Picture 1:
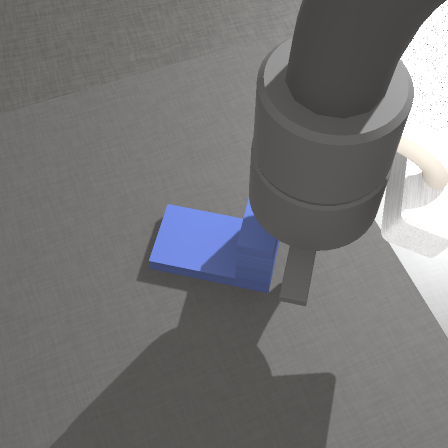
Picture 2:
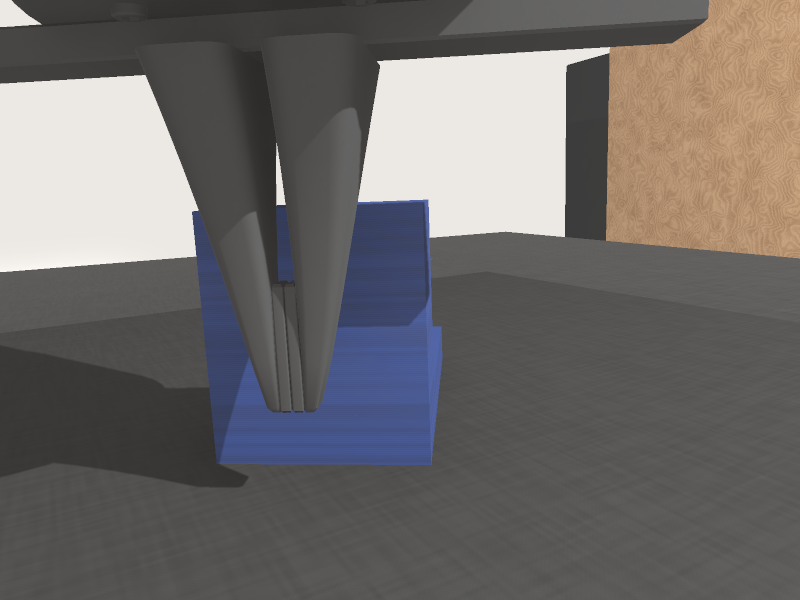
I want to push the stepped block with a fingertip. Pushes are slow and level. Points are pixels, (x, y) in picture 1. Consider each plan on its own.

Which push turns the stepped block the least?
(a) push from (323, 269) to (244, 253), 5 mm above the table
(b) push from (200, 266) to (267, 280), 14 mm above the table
(a)

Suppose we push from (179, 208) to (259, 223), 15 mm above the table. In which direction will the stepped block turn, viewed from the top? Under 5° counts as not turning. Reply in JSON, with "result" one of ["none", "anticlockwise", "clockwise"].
{"result": "clockwise"}

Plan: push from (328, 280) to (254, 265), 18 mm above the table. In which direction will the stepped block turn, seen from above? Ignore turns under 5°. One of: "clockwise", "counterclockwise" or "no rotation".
clockwise
